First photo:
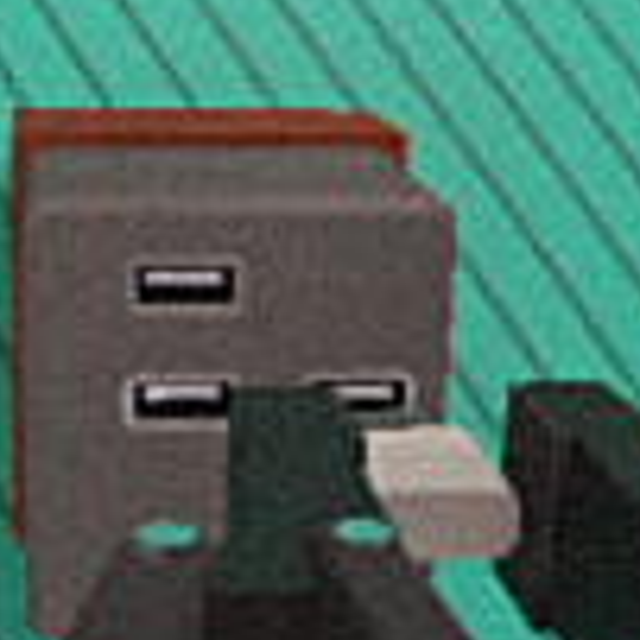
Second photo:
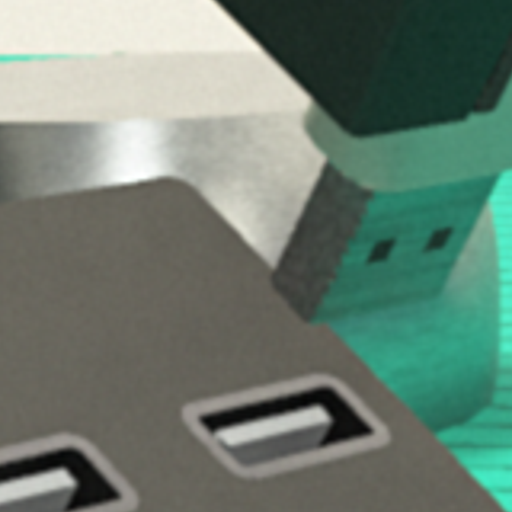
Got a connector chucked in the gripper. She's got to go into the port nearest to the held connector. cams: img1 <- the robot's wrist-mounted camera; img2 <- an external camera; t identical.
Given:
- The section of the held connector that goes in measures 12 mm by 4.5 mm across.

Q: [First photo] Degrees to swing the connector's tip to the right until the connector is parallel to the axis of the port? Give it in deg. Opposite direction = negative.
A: 0
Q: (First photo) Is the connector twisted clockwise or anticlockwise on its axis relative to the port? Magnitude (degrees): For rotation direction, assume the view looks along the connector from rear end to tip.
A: 0°
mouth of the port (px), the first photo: (357,399)
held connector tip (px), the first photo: (374,427)
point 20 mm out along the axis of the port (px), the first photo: (389,450)
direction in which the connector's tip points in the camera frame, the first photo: [0.00, -0.20, 0.98]
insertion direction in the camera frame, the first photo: [0.00, -0.20, 0.98]
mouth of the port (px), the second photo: (287,425)
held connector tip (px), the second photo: (353,292)
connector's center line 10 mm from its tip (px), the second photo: (414,168)
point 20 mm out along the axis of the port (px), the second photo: (405,186)
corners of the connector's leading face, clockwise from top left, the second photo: (264,283), (395,256), (438,300), (308,329)
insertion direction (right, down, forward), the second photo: [-0.39, 0.71, 0.59]
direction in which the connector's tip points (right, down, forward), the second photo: [-0.39, 0.71, 0.59]
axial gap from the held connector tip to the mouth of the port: 11 mm
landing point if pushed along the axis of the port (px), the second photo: (287,425)
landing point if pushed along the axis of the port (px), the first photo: (357,399)
